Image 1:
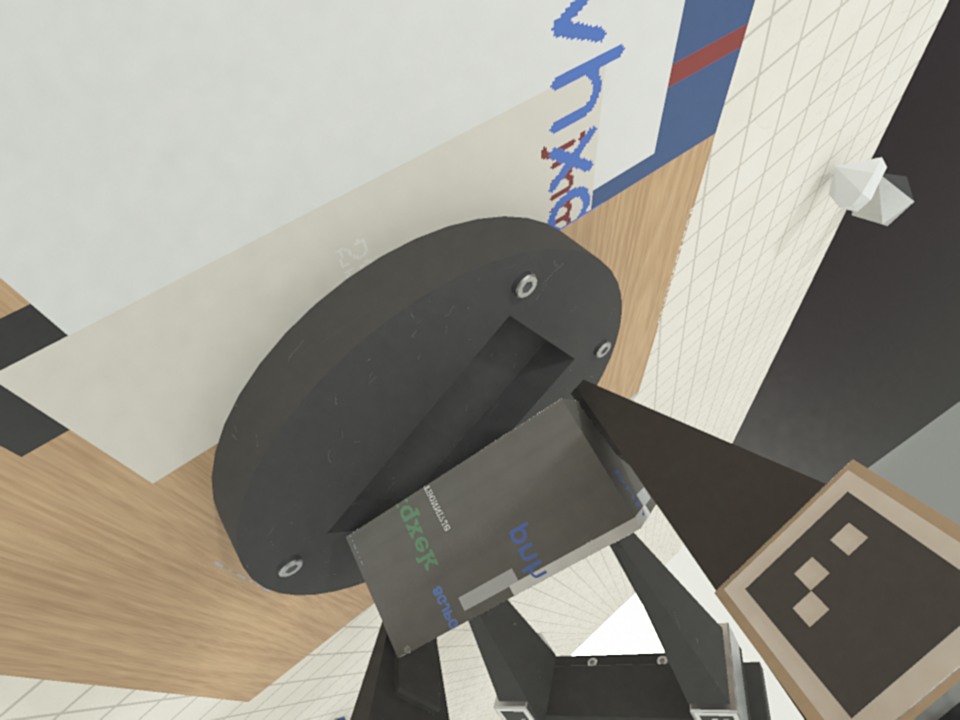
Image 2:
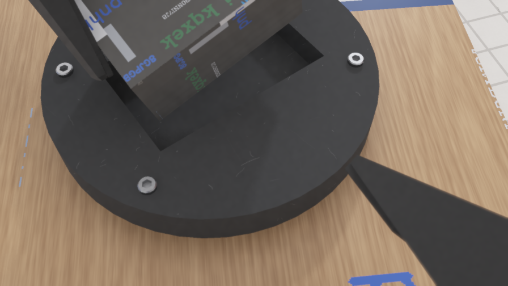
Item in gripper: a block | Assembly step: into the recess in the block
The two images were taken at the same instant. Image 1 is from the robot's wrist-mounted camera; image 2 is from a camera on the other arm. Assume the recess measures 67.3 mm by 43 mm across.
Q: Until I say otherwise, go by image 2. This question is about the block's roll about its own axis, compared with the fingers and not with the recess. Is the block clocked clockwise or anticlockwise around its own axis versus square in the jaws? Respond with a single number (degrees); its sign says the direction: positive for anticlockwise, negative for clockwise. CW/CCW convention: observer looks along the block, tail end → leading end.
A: 1
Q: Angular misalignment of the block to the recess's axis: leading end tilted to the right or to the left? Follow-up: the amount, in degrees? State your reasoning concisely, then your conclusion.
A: Leading end at (201, 30)
10 mm back along its center line: (194, 15)
If it were straight, that would be at (199, 7)
The difference has a component of 5.0 px to the left
At about 3.12 px/mm, that's 5.0 / 3.12 = 1.6 mm
Its tail end leans asin(1.6 / 10) = 9° that way, so its leading end points to the right
Final answer: right, 9°
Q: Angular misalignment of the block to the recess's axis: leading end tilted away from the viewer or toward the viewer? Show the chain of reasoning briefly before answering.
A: Leading end at (201, 30)
10 mm back along its center line: (194, 15)
If it were straight, that would be at (199, 7)
The difference has a component of 5.8 px toward the viewer
At about 2.17 px/mm, that's 5.8 / 2.17 = 2.7 mm
Its tail end leans asin(2.7 / 10) = 16° that way, so its leading end points away from the viewer
Final answer: away
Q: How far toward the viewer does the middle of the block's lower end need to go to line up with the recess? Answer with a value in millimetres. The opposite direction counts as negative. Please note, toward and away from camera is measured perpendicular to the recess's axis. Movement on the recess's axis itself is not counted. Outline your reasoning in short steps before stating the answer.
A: Image 2: leading end at (201, 30), recess at (211, 61)
Image 1: leading end at (478, 466), recess at (462, 438)
Let g be the gap along the axis, d the offset away from image 2's camera, and s the offset to the right in image 2
s ≈ -2.3 mm
In image 2 it looks 10.7 mm out along the axis: 0.67 g + 0.74 d + 0.01 s = 10.7
In image 1 it looks 7.7 mm out along the axis: 0.91 g - 0.42 d + 0.08 s = 7.7
Solving: g = 10.8 mm, d = 4.7 mm
Final answer: 4.7
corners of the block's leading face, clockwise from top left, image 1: (345, 537), (561, 398), (596, 403), (421, 512)
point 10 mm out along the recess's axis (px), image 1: (485, 465)
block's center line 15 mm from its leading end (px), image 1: (508, 523)
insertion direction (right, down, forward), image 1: [-0.60, -0.62, 0.50]
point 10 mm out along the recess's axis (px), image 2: (209, 41)
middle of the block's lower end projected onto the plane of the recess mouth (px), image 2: (203, 52)
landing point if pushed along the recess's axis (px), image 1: (452, 435)
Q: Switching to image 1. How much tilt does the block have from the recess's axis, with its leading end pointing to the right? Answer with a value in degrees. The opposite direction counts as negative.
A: 12
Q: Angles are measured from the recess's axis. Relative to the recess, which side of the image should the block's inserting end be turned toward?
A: Left
